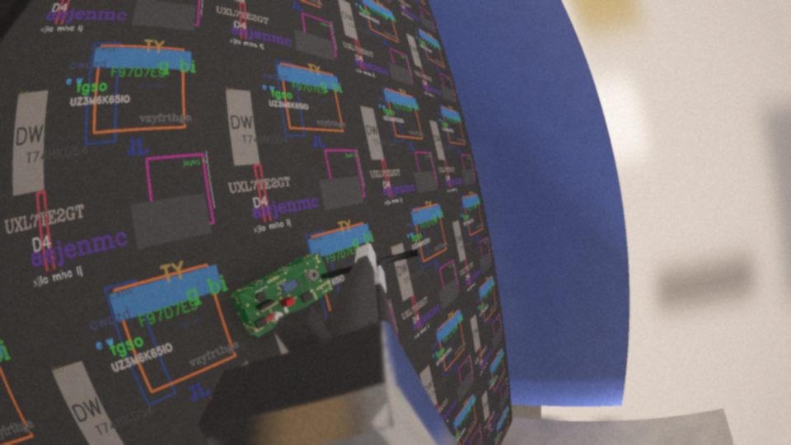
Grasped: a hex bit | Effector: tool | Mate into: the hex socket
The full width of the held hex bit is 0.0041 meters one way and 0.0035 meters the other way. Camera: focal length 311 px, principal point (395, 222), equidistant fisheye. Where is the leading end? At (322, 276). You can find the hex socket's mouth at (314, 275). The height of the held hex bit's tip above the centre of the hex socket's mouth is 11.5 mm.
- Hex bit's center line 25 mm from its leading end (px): (347, 270)
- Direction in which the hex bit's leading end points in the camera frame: [-0.79, 0.27, 0.55]
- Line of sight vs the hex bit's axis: 41°
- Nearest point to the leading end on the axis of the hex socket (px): (324, 274)
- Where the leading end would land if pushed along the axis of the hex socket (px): (311, 276)
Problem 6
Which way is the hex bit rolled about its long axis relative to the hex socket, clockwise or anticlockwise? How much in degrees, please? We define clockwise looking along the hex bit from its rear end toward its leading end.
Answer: Hard to tell from this view: somewhere between 34° clockwise and 19° anticlockwise. I'd look again from closer, or from another side.
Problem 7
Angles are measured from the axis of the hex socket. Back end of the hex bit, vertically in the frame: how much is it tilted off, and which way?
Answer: 8°, up
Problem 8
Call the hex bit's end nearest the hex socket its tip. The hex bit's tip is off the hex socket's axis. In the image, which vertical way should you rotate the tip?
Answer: Up
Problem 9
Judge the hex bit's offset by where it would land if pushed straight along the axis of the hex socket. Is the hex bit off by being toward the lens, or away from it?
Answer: Toward the lens, 2 mm.
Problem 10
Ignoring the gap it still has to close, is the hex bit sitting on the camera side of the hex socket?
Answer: Yes
